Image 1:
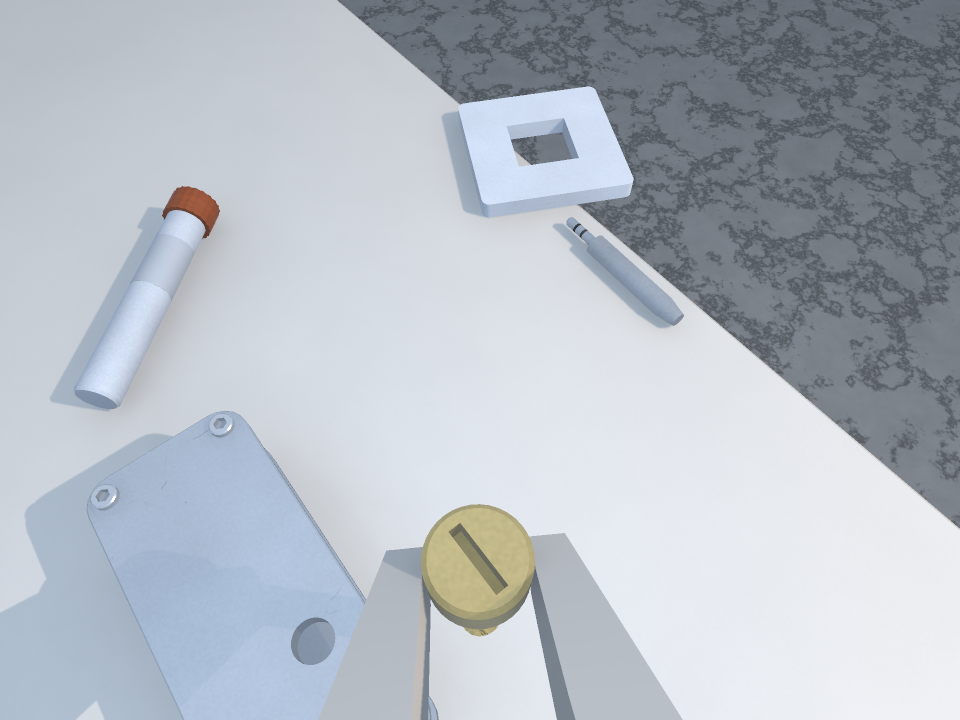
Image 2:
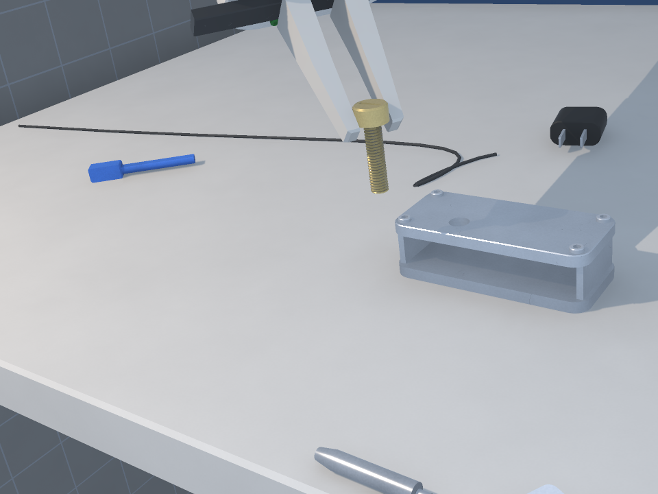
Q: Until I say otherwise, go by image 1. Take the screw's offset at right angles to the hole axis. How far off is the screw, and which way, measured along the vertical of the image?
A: 1.0 mm toward the top
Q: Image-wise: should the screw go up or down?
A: Down
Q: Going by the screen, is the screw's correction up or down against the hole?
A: The correction is down on the screen.
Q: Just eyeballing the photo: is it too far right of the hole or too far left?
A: It's too far right.
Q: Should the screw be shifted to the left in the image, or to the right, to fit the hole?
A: It should be shifted to the left.
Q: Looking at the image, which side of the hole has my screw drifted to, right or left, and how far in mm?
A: Right, 36.6 mm
